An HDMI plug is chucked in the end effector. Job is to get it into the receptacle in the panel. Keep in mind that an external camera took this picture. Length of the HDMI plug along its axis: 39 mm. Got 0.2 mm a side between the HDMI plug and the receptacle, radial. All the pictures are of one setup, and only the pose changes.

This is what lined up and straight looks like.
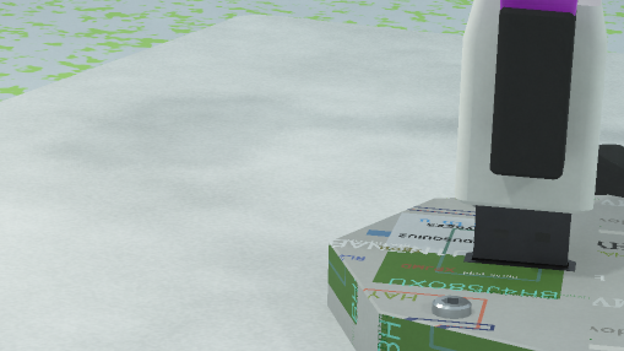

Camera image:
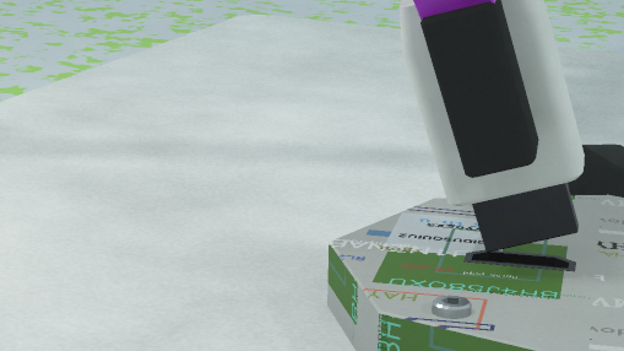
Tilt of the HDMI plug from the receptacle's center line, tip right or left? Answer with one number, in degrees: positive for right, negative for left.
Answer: 18.5
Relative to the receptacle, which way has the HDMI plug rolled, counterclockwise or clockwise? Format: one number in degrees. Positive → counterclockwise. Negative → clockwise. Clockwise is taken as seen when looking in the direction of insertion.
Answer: 0.0
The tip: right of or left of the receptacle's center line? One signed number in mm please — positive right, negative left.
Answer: 1.6
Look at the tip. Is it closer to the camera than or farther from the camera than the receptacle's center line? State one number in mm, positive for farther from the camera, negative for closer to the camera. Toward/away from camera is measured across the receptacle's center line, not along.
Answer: -0.3
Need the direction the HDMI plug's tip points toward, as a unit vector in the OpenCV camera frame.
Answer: [0.24, 0.86, 0.44]
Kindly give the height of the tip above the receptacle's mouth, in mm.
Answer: 3.7 mm

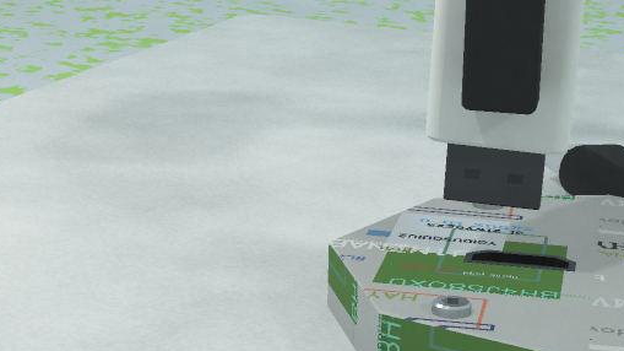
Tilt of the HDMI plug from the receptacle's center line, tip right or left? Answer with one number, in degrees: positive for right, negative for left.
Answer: -1.6
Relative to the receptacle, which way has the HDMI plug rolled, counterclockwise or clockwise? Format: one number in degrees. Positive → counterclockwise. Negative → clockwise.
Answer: 0.0
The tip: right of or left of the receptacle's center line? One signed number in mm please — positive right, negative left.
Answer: -4.7
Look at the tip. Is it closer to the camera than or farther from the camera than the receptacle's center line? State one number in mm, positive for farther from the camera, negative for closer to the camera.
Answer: -2.6
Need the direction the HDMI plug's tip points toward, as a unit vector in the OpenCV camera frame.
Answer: [-0.10, 0.93, 0.35]
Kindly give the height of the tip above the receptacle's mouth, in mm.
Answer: 9.4 mm

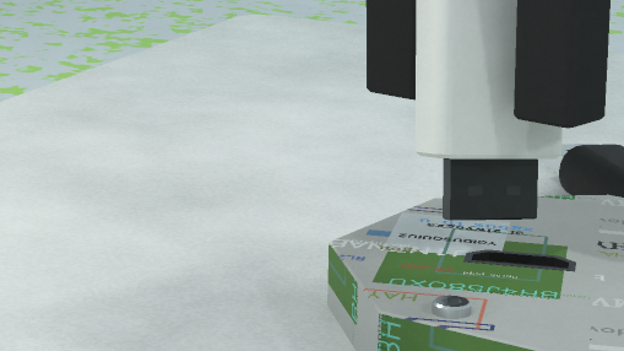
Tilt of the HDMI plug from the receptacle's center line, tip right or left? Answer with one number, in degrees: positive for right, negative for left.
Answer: 2.7
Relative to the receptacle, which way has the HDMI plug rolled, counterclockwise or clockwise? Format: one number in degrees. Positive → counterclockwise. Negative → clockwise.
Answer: 29.4
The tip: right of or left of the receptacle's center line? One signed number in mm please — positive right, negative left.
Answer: -5.3
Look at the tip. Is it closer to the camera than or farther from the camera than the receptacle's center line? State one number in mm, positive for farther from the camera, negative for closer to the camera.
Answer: -1.1
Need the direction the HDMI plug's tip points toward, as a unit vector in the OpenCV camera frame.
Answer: [-0.02, 0.99, 0.17]
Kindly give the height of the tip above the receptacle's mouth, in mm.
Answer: 6.3 mm

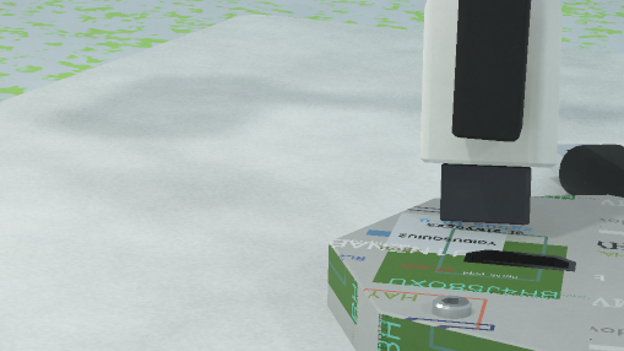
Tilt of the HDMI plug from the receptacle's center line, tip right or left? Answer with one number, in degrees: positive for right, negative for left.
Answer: 1.7
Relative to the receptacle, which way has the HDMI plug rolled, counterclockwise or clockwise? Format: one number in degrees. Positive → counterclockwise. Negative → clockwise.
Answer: -14.6
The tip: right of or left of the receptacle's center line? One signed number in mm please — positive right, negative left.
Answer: -5.7
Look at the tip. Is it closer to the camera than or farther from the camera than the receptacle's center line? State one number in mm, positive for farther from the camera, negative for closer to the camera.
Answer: 14.9
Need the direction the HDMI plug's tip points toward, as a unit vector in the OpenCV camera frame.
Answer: [-0.04, 0.99, 0.12]
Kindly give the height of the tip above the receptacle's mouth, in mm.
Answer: 1.1 mm

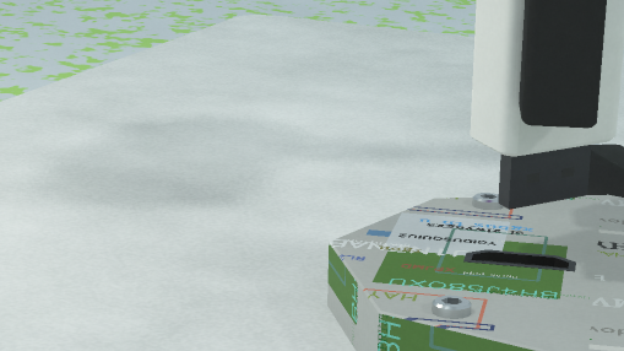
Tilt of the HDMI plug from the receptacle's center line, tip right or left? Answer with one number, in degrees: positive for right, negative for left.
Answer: 0.4
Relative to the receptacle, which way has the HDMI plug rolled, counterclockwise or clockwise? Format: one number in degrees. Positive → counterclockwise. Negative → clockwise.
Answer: 38.6
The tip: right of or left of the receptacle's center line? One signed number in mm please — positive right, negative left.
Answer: 2.1
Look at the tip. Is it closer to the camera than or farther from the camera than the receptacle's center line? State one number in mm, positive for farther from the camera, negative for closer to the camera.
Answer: -2.0
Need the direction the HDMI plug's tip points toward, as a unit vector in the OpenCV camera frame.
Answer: [-0.07, 0.90, 0.43]
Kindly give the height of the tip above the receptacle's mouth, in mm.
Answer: 10.2 mm

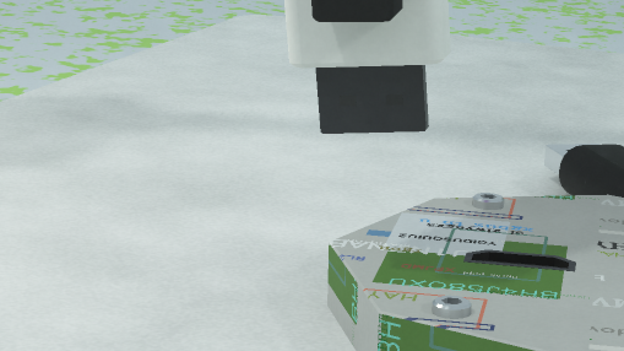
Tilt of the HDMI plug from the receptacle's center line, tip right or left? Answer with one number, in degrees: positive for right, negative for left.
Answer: 6.0
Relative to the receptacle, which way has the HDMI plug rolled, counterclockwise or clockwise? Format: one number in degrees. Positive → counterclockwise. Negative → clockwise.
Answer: -0.3
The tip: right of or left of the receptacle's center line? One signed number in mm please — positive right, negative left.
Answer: -21.2
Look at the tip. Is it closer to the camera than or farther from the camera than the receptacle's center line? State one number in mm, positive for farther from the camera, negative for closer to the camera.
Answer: -17.8
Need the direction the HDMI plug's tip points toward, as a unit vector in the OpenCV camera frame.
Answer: [0.03, 0.95, 0.30]
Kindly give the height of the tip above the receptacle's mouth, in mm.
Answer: 22.3 mm
